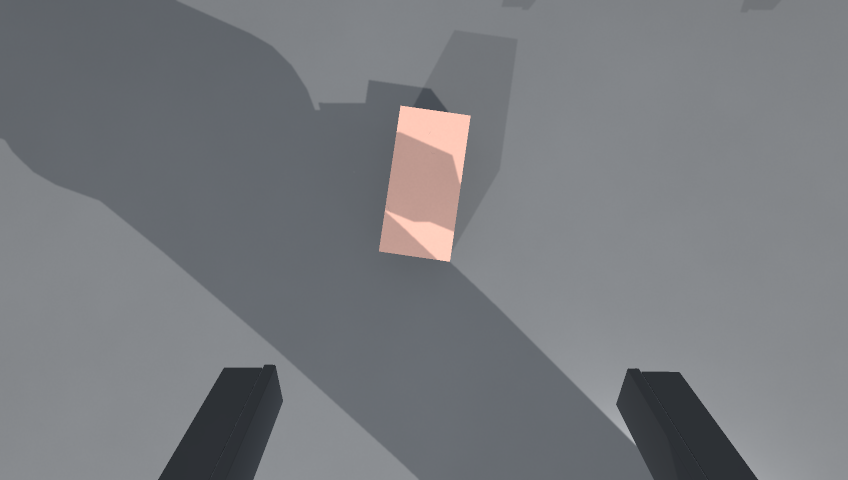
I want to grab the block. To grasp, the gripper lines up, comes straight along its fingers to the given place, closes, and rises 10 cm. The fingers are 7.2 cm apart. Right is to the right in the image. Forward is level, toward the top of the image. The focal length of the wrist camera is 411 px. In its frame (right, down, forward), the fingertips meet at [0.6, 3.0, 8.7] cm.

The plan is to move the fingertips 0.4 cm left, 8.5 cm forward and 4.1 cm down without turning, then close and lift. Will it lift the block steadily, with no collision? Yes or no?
No

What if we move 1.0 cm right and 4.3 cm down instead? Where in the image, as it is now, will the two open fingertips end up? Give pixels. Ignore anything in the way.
[358, 340] and [586, 343]

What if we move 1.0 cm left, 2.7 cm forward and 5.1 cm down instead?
[304, 255] and [517, 257]

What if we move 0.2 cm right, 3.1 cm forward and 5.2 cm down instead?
[339, 244] and [550, 246]

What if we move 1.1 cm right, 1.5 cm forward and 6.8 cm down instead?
[371, 287] and [562, 289]
